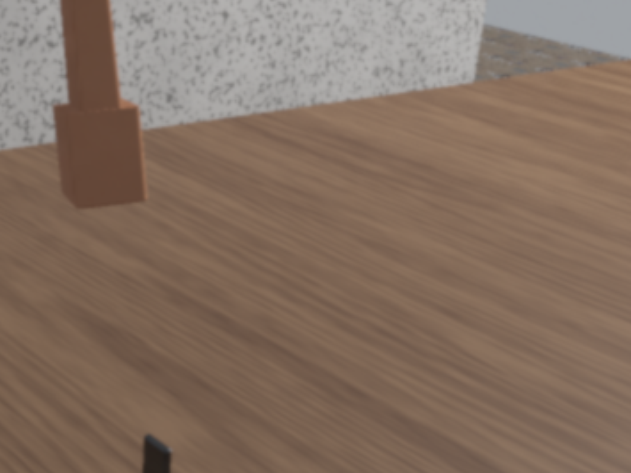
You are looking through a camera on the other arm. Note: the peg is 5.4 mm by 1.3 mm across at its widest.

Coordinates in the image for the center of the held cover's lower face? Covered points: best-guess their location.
(103, 197)
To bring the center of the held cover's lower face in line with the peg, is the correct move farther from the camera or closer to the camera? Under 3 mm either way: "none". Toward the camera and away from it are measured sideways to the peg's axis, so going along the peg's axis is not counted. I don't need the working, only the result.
closer
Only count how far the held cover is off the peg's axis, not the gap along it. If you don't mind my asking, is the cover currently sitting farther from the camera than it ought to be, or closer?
farther
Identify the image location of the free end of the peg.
(157, 441)
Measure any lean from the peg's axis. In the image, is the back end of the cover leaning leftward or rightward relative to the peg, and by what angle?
Leftward, 7°
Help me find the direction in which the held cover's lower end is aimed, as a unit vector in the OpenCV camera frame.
[0.08, 0.93, 0.35]
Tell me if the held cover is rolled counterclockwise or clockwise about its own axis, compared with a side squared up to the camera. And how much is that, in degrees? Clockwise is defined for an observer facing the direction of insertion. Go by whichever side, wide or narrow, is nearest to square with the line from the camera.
9° counterclockwise
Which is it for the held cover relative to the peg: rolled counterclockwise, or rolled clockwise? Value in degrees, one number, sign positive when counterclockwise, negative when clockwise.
-23
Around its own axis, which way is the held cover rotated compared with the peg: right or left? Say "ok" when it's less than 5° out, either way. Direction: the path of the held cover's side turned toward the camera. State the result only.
left
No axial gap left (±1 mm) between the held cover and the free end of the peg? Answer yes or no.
no
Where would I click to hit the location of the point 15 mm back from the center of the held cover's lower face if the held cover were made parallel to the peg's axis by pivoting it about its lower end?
(105, 86)
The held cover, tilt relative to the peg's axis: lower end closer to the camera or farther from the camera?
closer
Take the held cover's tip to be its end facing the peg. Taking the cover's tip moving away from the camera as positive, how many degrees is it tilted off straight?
-8°
